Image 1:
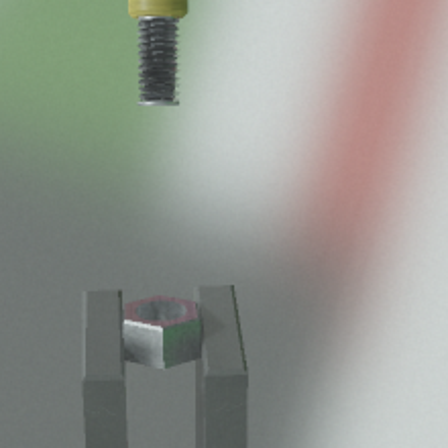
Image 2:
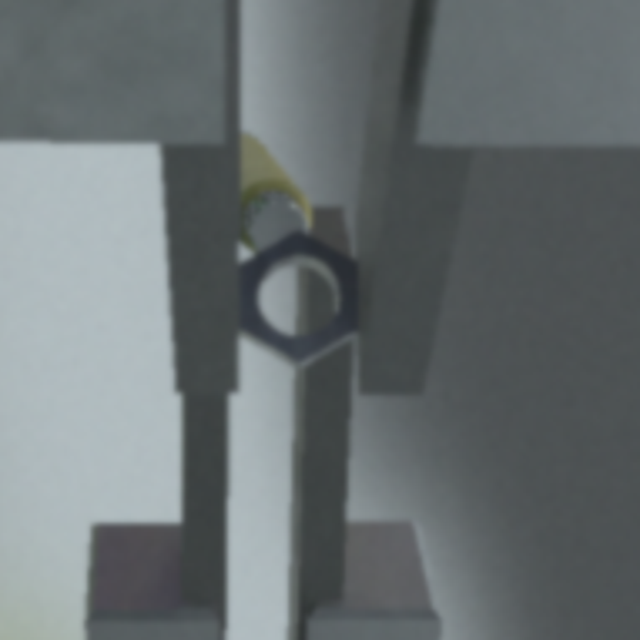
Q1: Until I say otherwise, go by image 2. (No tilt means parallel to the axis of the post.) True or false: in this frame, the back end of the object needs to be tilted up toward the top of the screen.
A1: False
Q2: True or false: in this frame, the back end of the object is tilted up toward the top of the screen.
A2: True
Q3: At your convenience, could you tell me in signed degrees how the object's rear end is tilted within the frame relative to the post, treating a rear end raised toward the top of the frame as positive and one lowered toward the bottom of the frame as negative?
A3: +15°
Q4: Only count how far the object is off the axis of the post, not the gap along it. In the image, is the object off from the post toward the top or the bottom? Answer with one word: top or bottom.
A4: bottom
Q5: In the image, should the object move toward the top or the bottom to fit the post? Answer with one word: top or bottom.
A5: top
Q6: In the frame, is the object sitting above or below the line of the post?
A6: Below
